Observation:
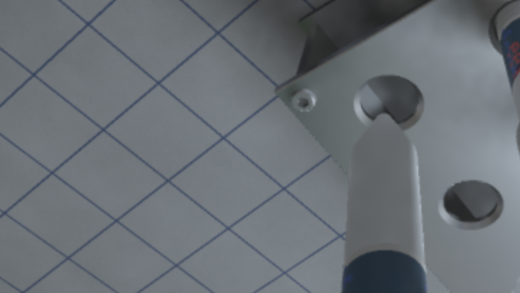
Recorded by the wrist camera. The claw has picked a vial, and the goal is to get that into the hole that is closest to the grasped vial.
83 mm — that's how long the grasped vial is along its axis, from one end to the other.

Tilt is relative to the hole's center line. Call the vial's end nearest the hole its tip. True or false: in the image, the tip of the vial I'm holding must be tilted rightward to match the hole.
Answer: True
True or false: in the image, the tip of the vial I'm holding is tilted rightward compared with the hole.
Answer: False
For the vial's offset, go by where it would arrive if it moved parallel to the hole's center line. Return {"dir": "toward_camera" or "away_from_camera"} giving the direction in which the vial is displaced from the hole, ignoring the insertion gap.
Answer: {"dir": "toward_camera"}
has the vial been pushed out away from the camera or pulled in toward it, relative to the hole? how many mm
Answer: pulled in toward the camera, 7.9 mm
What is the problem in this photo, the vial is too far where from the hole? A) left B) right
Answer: A
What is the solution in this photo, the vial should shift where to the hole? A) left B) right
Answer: B
